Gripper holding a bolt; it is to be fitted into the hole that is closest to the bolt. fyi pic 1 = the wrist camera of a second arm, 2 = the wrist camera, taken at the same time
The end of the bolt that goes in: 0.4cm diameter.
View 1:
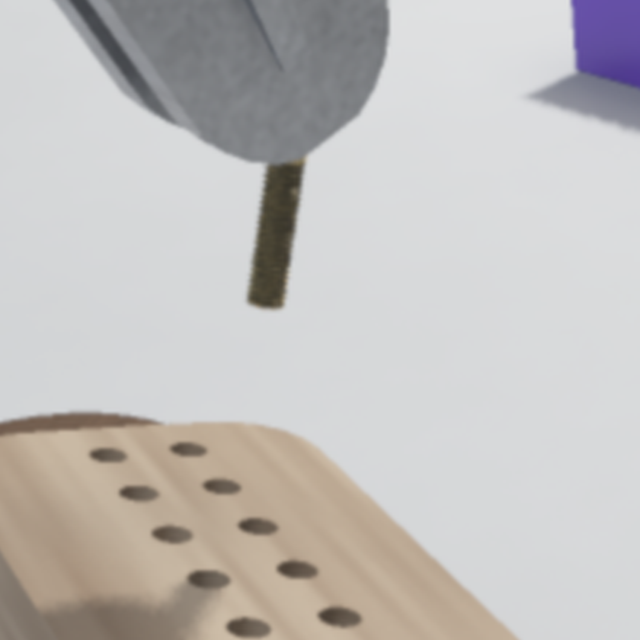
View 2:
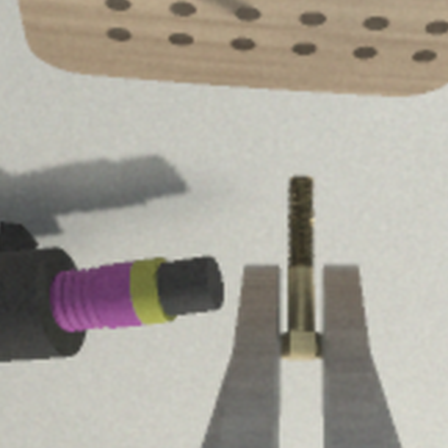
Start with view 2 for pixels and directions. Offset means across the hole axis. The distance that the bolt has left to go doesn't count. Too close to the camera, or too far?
Too close.

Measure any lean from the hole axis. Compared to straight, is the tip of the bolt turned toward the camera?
Yes
